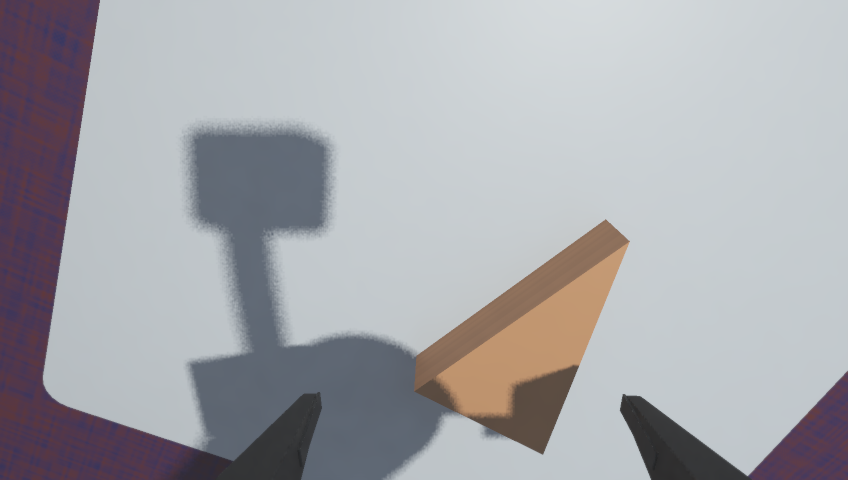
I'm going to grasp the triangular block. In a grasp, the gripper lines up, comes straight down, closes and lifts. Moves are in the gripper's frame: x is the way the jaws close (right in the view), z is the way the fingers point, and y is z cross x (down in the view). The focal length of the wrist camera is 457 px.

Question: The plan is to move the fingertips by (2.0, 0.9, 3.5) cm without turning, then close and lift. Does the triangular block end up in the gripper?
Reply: Yes.

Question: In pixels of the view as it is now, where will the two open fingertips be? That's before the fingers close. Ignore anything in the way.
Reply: (397, 353) and (635, 355)

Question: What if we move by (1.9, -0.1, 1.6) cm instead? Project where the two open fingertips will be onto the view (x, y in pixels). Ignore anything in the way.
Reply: (389, 365) and (661, 366)
